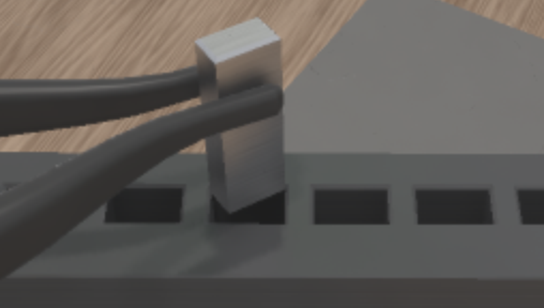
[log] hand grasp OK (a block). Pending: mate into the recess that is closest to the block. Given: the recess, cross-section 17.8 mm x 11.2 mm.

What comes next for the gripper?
Tilt the block's back end 3° to the near side, pivoting on its tip. Twist it 33° clockwise, as seen from its back end. Then guide it straight in.
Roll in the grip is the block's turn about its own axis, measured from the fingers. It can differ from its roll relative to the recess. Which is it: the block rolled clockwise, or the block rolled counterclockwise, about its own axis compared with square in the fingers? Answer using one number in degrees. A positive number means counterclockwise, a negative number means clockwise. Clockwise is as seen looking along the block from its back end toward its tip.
4
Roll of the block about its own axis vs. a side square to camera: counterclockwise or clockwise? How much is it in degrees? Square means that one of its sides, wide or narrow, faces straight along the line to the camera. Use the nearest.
Counterclockwise, 28°
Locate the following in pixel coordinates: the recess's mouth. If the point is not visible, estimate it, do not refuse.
(247, 203)
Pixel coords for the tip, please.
(247, 193)
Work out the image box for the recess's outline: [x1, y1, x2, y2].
[208, 186, 285, 221]
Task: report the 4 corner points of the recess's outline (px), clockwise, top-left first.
(210, 186), (285, 186), (284, 221), (208, 221)
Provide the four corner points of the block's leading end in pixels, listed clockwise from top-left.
(215, 195), (265, 173), (280, 191), (230, 213)
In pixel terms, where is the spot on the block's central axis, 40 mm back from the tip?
(237, 40)
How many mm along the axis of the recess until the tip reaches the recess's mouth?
3.4 mm
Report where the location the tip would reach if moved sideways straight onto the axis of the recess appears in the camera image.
(246, 193)
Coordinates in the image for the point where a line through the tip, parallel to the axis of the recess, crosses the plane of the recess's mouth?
(248, 203)
